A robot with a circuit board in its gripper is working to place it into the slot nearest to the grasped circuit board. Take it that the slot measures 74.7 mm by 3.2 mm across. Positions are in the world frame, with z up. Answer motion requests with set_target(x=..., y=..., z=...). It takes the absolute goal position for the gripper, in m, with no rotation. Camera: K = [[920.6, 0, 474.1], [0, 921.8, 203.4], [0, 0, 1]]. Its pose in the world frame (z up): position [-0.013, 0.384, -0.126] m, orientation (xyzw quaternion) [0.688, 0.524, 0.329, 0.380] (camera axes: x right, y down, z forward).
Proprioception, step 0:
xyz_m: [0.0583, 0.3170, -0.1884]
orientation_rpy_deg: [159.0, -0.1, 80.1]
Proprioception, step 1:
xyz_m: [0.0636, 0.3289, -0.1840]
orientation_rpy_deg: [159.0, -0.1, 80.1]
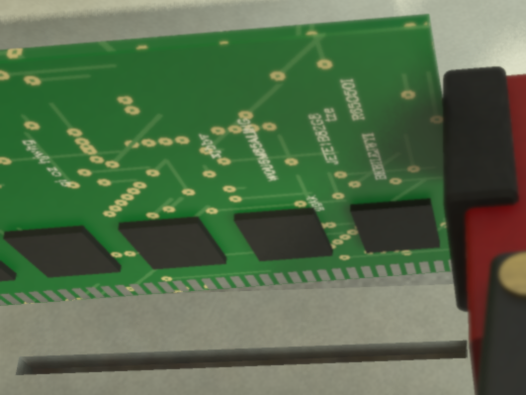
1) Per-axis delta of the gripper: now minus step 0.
[0.0053, 0.0119, 0.0044]

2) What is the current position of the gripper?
[0.0636, 0.3289, -0.1840]

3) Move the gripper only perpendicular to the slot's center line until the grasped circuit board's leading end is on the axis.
set_target(x=0.0635, y=0.3287, z=-0.1840)

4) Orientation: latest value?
[159.0, -0.1, 80.1]
